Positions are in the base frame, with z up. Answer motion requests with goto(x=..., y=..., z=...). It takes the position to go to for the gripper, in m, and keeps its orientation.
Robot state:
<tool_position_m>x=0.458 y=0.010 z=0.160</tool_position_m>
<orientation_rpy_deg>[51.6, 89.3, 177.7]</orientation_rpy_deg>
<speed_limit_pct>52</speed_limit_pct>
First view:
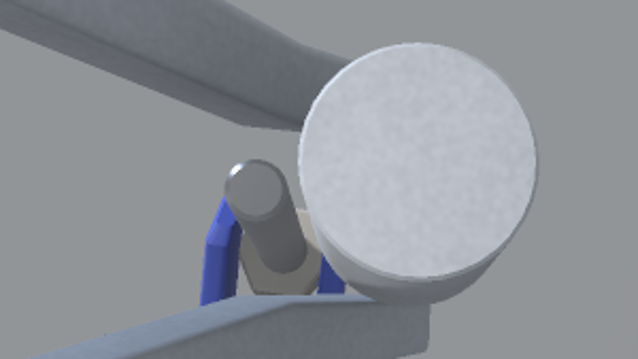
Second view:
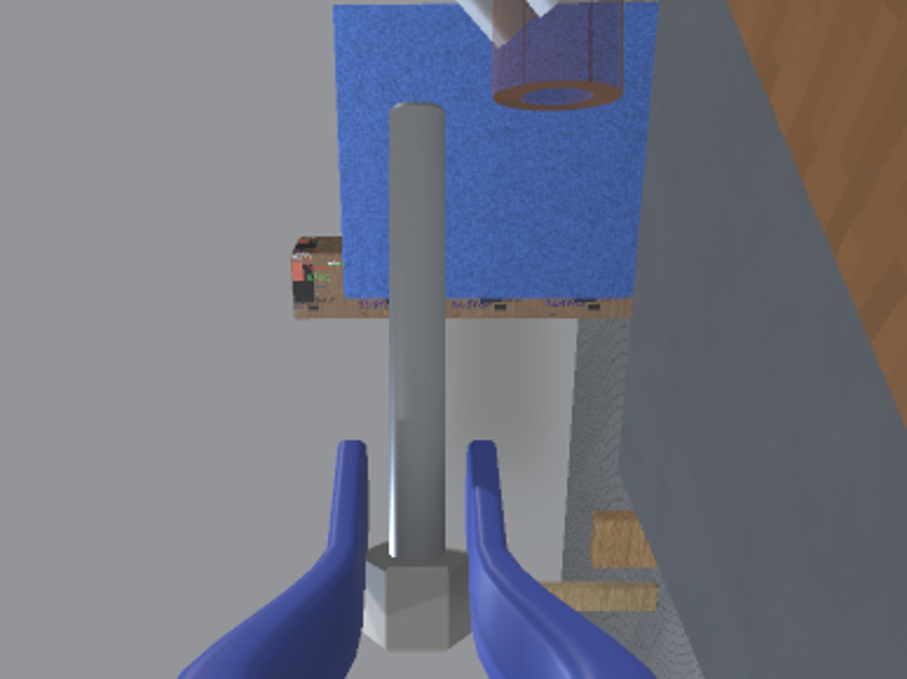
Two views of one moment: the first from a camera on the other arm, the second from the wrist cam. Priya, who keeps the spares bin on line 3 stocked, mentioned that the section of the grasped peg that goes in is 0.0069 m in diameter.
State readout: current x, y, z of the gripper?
x=0.458 y=0.010 z=0.160

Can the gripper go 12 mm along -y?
goto(x=0.458, y=-0.002, z=0.160)
